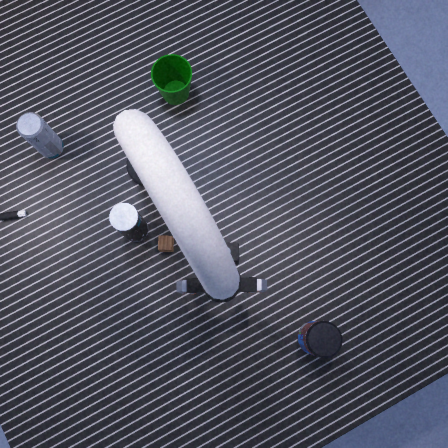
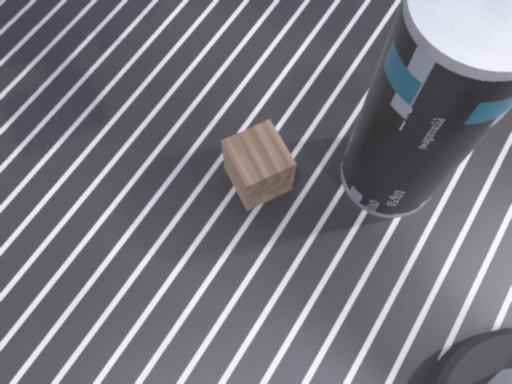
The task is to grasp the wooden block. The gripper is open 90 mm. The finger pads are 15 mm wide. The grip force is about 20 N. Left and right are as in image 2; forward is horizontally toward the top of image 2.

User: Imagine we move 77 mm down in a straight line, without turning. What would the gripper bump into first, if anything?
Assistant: Nothing
